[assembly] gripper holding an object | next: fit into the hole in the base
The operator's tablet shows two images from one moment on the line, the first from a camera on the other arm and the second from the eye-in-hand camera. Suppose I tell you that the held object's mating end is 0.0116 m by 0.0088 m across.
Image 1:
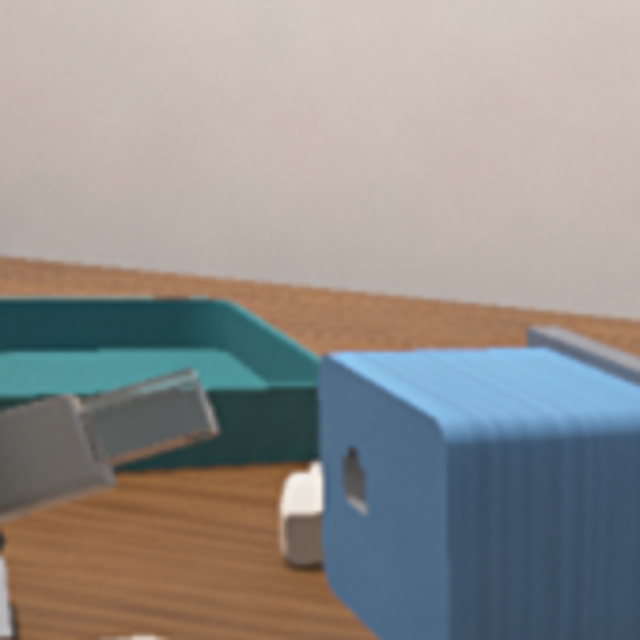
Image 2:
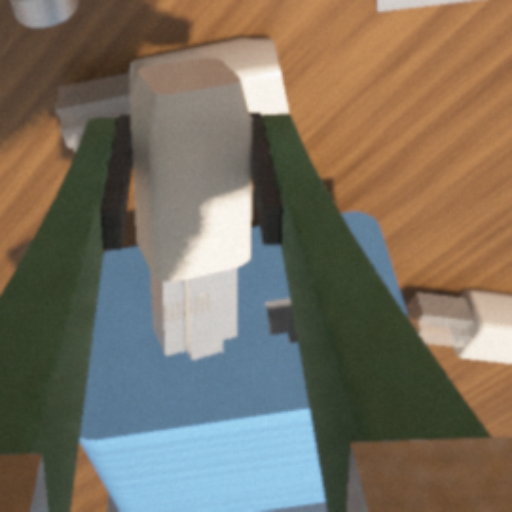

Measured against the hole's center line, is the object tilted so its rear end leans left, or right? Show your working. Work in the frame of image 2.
Tip at [194, 332]
30 mm back along its center line: [190, 161]
If it were straight, that would be at [153, 206]
The difference has a component of 44.1 px right
At about 7.27 px/mm, that's 44.1 / 7.27 = 6.1 mm
Its rear end leans asin(6.1 / 30) = 12° that way, so its tip points left
Final answer: right

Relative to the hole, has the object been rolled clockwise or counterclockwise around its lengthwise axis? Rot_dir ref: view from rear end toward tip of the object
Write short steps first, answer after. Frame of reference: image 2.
Across its tip, its midline runs from [159, 342] to [229, 323]
Matched to the hole, that would run from [157, 334] to [231, 331]
So it's rolled about 19° counterclockwise
Final answer: counterclockwise

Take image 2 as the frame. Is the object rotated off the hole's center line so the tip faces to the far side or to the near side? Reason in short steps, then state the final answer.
Tip at [194, 332]
30 mm back along its center line: [190, 161]
If it were straight, that would be at [153, 206]
The difference has a component of 43.6 px to the far side
At about 5.35 px/mm, that's 43.6 / 5.35 = 8.1 mm
Its rear end leans asin(8.1 / 30) = 16° that way, so its tip points to the near side
Final answer: near side

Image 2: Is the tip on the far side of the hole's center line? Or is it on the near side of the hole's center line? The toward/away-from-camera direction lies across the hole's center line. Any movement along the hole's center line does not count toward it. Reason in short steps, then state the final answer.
Image 2: tip at [194, 332], hole at [299, 313]
Image 1: tip at [207, 407], hole at [354, 483]
Let g be the gap along the axis, d the offset away from image 2's camera, and s the offset to the right in image 2
s ≈ -18.2 mm
In image 2 it looks -0.4 mm out along the axis: 0.54 g + 0.84 d + 0.09 s = -0.4
In image 1 it looks 18.3 mm out along the axis: 0.97 g + 0.04 d + 0.26 s = 18.3
Solving: g = 24.3 mm, d = -14.2 mm
Final answer: near side
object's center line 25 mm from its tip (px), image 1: [17, 463]
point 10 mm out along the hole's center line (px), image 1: [288, 488]
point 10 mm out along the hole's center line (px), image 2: [293, 282]
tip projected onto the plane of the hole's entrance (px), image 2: [220, 410]
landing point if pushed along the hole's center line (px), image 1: [384, 400]
